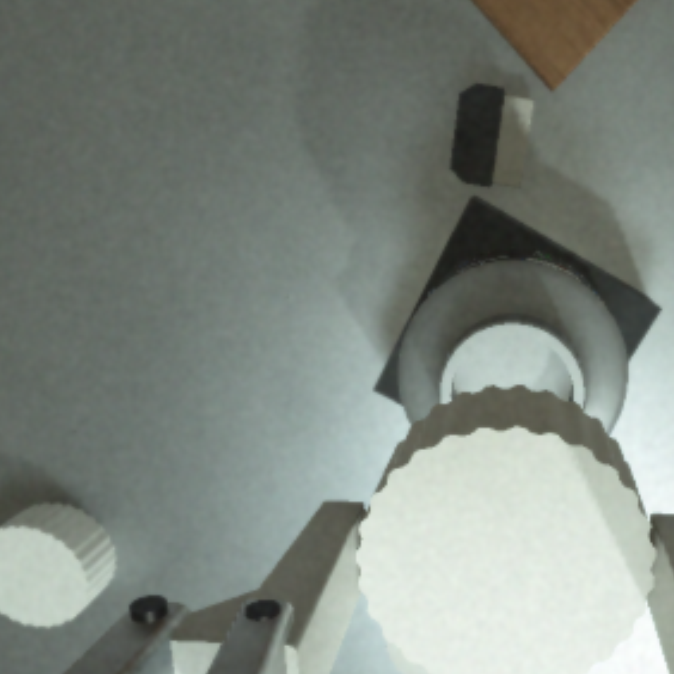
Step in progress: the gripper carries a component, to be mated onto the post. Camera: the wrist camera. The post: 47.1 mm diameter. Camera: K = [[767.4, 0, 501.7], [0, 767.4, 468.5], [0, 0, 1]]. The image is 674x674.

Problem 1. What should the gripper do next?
It's lined up and straight, so push it straight on.
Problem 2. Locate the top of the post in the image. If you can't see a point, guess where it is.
[512, 395]
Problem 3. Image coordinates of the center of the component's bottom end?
[508, 507]
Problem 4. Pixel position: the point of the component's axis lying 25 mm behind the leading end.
[505, 564]
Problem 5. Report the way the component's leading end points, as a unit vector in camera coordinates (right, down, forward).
[0.03, -0.36, 0.93]
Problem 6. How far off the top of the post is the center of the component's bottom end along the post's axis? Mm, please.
Can't tell exactly at this size: probably 66 to 92 mm. A closer look would settle it.
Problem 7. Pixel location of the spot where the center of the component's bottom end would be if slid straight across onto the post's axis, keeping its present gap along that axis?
[508, 507]
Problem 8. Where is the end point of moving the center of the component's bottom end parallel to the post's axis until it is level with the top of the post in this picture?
[512, 396]
